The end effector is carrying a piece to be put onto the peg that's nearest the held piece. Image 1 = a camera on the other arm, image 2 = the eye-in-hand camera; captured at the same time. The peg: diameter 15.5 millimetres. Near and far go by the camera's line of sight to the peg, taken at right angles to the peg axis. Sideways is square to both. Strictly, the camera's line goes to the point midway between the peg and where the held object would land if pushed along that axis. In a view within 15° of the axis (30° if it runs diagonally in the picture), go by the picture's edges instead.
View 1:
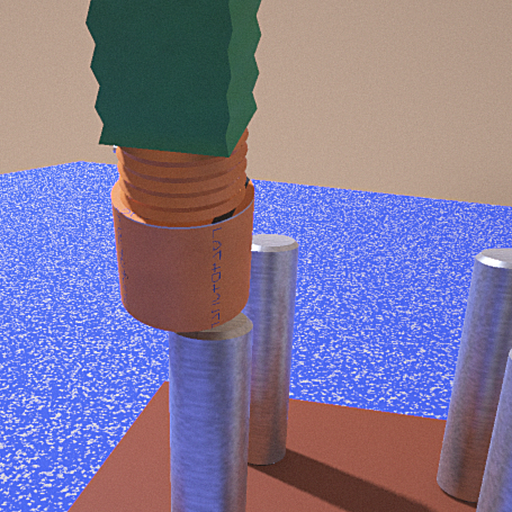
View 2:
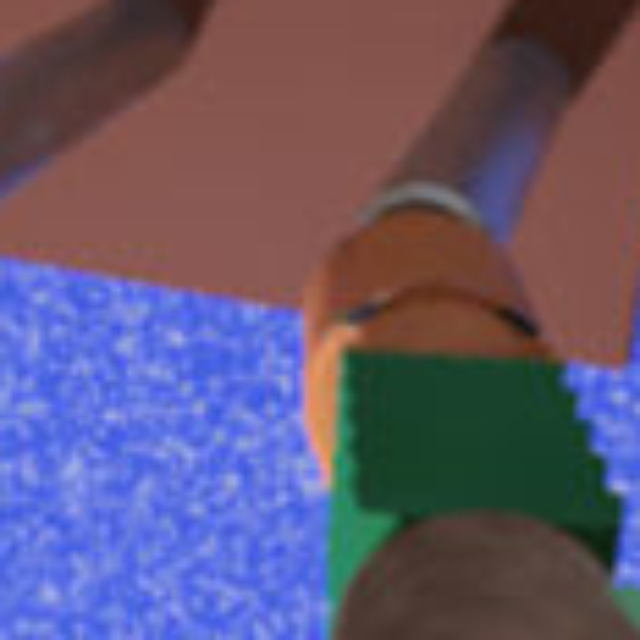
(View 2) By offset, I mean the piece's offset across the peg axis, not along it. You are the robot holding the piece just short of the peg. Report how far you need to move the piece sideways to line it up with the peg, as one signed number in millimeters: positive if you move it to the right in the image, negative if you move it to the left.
-2.4 mm

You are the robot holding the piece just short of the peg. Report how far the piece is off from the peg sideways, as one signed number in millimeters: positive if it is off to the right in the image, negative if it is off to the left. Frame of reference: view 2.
+2.4 mm

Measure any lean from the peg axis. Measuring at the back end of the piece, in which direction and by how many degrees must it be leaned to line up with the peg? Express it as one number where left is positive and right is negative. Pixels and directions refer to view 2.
+13.8°

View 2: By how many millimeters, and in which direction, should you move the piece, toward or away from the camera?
4.1 mm toward the camera

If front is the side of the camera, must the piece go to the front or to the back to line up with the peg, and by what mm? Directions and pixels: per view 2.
To the front, 4.1 mm.

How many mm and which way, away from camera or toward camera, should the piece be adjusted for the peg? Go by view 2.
4.1 mm toward the camera.

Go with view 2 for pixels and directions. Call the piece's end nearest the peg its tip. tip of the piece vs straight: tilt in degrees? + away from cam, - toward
+10.1°

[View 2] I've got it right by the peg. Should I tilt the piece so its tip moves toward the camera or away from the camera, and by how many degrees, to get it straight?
Tip toward the camera, 10.1°

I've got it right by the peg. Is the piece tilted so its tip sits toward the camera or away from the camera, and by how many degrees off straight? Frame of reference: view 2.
Tip away from the camera, 10.1°
